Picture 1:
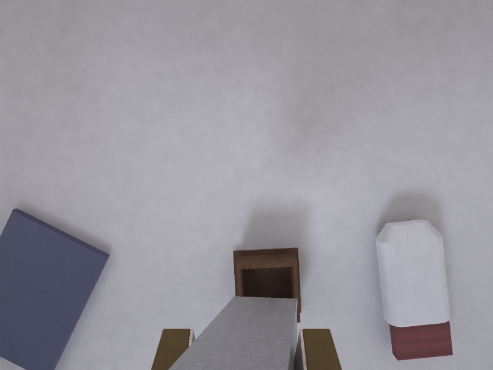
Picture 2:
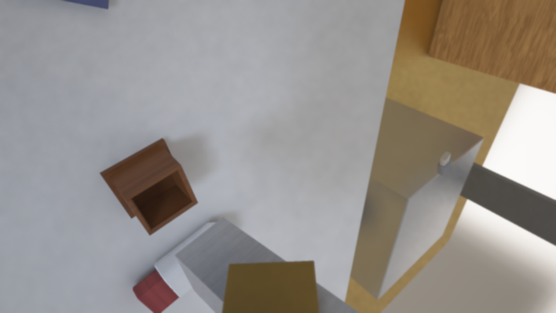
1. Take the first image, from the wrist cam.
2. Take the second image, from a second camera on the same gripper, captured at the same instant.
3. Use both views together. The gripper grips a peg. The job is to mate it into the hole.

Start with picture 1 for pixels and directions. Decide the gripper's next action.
Tilt the peg's rear end 6.6 deg to the right and 6.1 deg away from the viewer, pivoting on its tip. Turn it 3.1 deg anticlockwise, as seen from its rear end. Shift the peg 0.17 cm to the right and 0.06 cm toward the viewer. Then push it straight in.
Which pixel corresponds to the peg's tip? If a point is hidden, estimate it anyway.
(265, 328)
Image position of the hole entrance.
(268, 293)
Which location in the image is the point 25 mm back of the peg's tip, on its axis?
(254, 358)
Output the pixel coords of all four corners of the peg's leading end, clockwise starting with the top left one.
(238, 299), (293, 301), (293, 358), (238, 355)
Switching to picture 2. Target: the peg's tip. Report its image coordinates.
(206, 252)
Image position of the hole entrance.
(165, 201)
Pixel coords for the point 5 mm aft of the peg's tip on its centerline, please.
(215, 260)
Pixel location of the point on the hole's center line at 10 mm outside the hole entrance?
(177, 215)
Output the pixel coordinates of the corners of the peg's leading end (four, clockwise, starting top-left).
(177, 253), (219, 220), (231, 252), (194, 284)
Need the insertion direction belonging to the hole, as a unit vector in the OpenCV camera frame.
[-0.65, -0.45, 0.61]
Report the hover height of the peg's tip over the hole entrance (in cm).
3.26 cm
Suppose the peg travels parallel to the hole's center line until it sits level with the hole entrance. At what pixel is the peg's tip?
(161, 199)
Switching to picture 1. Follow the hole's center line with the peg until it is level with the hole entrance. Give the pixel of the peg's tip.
(263, 295)
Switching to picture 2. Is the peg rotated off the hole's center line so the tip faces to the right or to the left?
Left
